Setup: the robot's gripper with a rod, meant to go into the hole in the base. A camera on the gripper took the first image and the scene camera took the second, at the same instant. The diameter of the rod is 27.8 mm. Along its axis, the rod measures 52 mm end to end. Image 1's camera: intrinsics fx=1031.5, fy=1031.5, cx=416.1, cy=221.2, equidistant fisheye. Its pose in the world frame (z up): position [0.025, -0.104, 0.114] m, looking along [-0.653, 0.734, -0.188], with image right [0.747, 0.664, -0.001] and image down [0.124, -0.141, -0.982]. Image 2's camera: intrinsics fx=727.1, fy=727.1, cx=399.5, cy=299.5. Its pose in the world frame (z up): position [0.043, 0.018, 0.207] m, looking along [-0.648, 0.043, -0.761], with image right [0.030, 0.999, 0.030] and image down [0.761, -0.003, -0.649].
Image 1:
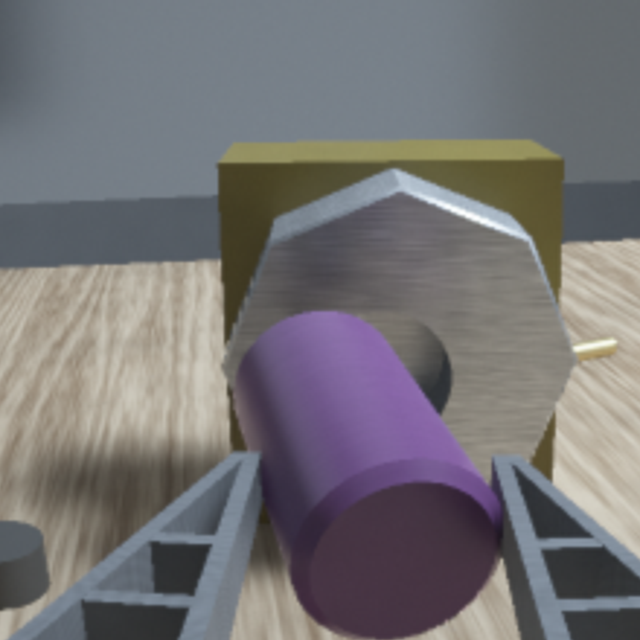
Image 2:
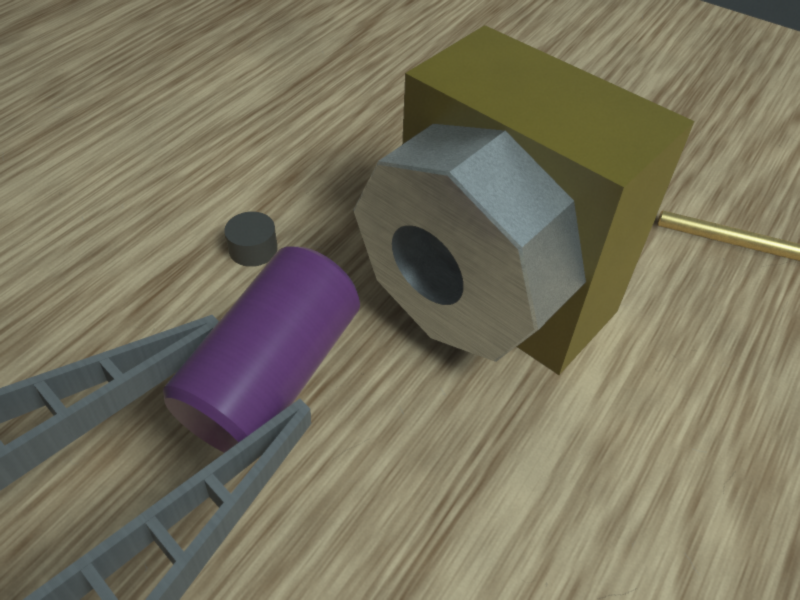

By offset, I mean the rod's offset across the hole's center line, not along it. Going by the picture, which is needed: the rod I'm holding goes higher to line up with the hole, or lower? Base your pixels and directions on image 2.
lower
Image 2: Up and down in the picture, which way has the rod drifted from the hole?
Up
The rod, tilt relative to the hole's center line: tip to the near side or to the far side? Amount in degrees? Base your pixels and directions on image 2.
Far side, 1°
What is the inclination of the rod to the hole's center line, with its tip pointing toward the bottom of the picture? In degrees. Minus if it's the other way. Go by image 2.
-14
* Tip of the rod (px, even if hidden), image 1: x=314, y=384
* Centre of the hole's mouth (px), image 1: x=380, y=380
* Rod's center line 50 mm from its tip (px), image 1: x=400, y=555
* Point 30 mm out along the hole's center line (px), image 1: x=389, y=439
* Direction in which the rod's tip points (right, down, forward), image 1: [-0.30, -0.28, 0.91]
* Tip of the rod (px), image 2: x=320, y=277
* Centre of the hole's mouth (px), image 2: x=426, y=266
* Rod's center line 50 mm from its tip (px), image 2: x=210, y=421
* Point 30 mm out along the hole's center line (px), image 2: x=358, y=322
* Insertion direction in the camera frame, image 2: [0.66, -0.56, 0.50]
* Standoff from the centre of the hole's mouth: 32.0 mm
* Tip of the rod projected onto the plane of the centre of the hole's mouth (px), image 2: x=397, y=220
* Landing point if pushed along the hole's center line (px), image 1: x=316, y=328
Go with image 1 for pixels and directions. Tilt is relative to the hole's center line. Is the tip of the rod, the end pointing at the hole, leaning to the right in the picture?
No
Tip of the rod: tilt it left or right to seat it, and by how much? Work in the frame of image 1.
Right by 12°
